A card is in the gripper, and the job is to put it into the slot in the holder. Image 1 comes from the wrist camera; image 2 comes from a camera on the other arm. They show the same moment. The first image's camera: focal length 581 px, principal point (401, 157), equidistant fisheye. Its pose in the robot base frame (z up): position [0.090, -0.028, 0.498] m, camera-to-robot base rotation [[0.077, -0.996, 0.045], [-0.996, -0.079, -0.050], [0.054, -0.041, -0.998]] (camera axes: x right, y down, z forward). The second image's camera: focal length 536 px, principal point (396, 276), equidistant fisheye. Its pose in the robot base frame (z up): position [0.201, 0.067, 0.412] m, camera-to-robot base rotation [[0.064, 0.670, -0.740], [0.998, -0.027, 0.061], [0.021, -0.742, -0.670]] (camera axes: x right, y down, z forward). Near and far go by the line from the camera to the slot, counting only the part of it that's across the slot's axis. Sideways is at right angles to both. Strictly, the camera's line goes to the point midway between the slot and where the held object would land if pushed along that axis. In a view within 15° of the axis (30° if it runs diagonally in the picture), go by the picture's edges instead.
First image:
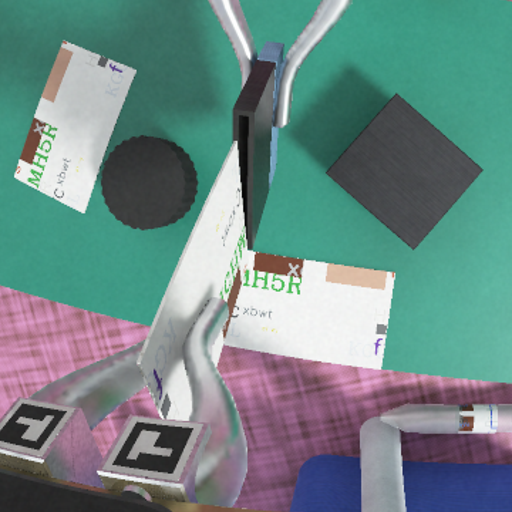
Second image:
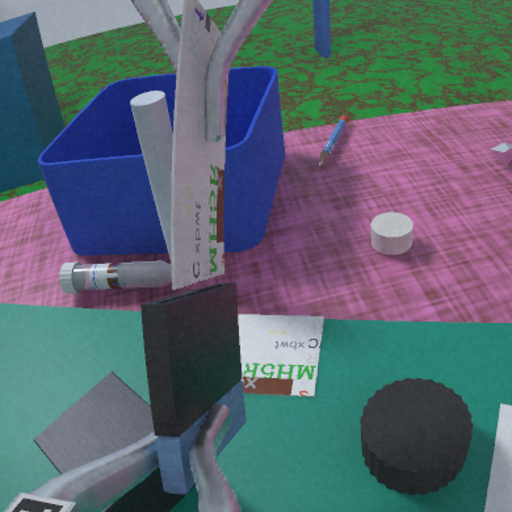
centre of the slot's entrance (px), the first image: (242, 185)
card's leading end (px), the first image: (241, 205)
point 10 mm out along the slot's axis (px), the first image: (236, 204)
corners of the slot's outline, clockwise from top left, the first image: (238, 115), (248, 117), (246, 244), (239, 243)
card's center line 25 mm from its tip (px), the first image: (222, 256)
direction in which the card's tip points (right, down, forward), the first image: [0.03, -0.57, 0.82]
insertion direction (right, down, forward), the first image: [0.00, -0.58, 0.82]
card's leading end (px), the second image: (202, 280)
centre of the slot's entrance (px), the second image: (195, 291)
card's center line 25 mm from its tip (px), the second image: (201, 201)
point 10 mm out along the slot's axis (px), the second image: (194, 259)
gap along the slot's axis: 2.9 mm
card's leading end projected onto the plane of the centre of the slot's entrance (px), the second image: (202, 289)
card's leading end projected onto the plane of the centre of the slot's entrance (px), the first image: (243, 200)
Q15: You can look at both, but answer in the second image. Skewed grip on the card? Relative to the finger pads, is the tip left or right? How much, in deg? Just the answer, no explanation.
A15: 1° left
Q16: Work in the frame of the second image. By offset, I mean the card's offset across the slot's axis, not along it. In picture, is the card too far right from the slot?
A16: Yes
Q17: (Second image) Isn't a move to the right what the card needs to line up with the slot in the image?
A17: No
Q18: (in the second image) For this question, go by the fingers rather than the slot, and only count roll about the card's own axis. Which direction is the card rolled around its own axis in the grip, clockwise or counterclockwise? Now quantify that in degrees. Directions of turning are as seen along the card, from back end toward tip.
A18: 8° clockwise
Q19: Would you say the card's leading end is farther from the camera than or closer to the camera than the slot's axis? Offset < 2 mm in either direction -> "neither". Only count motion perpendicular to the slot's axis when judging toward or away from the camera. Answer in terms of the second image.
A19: farther
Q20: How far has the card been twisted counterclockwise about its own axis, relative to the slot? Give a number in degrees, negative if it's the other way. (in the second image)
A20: 4
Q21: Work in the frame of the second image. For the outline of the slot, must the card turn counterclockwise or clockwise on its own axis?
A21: clockwise
